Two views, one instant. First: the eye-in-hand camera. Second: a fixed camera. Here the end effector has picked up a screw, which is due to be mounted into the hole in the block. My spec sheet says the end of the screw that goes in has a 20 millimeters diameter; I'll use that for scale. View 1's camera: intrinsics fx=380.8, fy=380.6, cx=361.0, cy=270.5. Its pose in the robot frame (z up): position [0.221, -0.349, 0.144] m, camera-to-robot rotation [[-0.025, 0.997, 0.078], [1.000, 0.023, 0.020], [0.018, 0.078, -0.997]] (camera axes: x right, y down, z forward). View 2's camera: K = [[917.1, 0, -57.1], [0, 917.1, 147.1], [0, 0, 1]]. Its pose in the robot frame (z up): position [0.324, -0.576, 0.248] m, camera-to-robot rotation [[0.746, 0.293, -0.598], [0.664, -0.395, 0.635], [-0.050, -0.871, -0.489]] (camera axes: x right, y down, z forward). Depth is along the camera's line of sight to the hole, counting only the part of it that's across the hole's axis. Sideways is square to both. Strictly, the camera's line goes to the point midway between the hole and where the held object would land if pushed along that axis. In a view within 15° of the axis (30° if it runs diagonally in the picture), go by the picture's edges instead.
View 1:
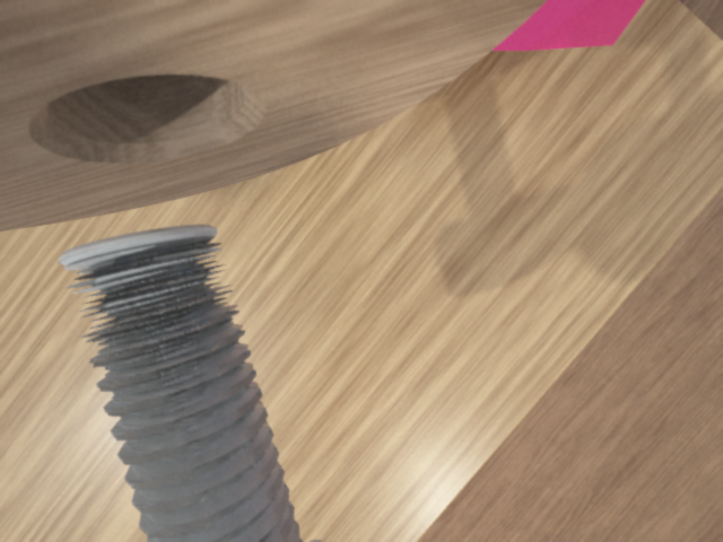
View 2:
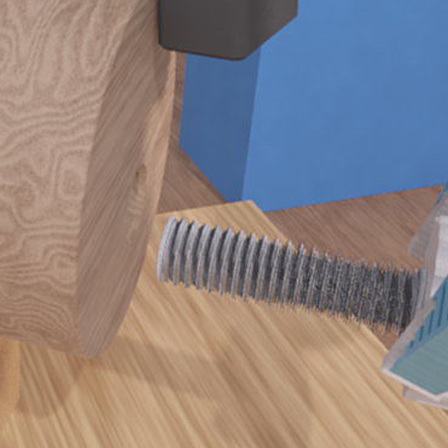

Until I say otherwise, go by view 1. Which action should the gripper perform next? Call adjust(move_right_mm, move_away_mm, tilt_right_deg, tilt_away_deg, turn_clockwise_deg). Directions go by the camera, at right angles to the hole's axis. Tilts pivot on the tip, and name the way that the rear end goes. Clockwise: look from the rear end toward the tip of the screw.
adjust(6.0, -10.3, 2, -1, 0)
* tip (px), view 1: [143, 240]
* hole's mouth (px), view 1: [162, 127]
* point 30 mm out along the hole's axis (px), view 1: [237, 366]
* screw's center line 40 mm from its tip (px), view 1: [220, 506]
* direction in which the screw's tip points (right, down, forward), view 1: [-0.23, -0.97, -0.08]
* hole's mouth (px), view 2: [136, 203]
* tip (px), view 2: [164, 248]
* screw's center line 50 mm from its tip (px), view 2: [351, 290]
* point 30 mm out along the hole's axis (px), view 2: [240, 223]
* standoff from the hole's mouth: 10.9 mm
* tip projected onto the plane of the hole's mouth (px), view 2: [126, 240]
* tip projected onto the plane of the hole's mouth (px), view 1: [118, 162]
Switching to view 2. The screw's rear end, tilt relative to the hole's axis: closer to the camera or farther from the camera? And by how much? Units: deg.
closer, 1.8°
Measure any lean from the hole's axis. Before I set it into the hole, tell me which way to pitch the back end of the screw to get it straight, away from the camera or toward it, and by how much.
Away from the camera by 1.8°
